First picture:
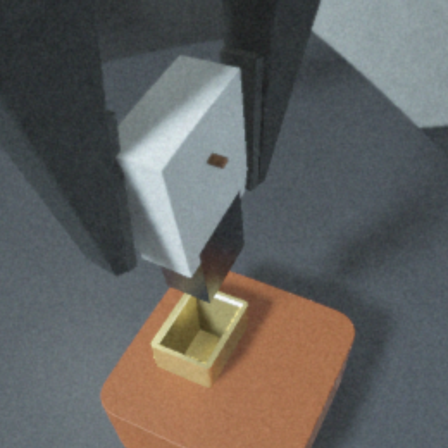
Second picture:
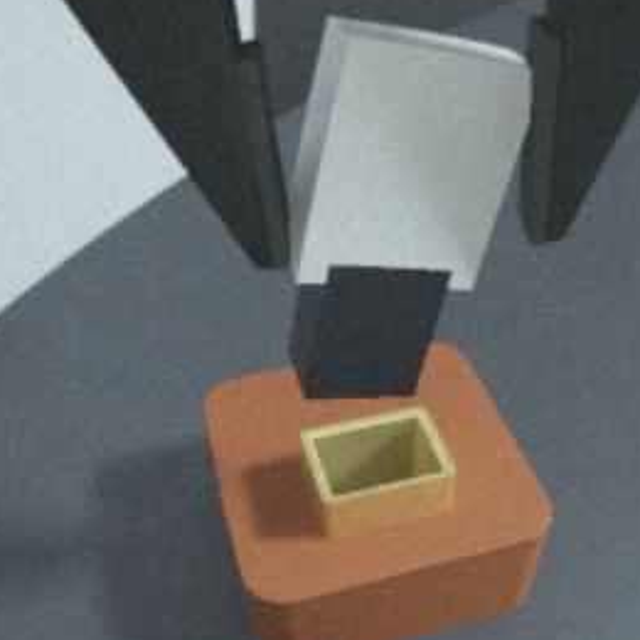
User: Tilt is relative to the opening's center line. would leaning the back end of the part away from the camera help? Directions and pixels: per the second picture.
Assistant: no
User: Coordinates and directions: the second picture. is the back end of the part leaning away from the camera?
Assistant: yes
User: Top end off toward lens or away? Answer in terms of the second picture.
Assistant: away
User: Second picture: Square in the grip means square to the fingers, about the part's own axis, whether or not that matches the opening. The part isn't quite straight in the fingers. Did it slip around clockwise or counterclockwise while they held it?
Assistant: It slipped around counterclockwise, 14 degrees.
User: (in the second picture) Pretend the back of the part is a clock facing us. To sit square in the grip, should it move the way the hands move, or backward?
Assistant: It should move the way the hands move, 14°.
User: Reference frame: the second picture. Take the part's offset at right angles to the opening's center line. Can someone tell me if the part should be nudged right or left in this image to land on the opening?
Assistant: It should be nudged right.
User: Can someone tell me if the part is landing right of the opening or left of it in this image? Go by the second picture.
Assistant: It's landing left of it.
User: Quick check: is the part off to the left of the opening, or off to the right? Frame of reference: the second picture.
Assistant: It's off to the left.
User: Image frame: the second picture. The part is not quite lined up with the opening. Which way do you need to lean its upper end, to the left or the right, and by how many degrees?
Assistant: To the left, 11°
